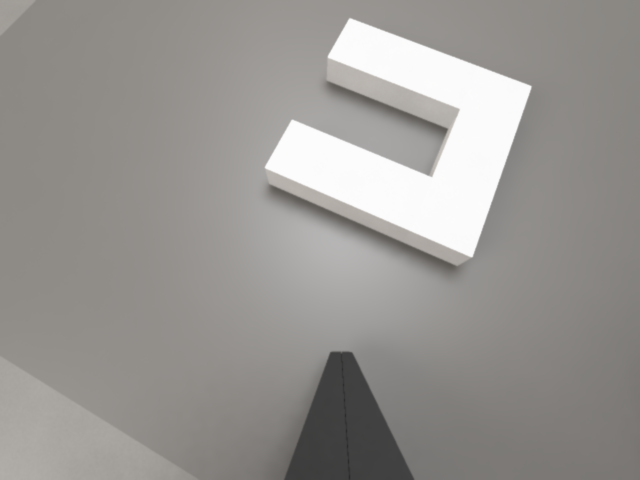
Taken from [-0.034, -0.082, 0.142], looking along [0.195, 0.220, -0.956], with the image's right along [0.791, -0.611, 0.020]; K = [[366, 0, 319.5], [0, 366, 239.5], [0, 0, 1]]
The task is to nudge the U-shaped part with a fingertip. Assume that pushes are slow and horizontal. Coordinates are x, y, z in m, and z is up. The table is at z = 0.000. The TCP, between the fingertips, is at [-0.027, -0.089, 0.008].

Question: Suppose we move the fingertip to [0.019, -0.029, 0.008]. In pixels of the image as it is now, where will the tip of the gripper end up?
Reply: [336, 162]

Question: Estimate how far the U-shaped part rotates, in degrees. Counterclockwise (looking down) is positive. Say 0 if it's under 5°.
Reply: -16

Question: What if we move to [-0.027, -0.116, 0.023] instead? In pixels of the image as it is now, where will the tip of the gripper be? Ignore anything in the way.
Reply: [401, 433]
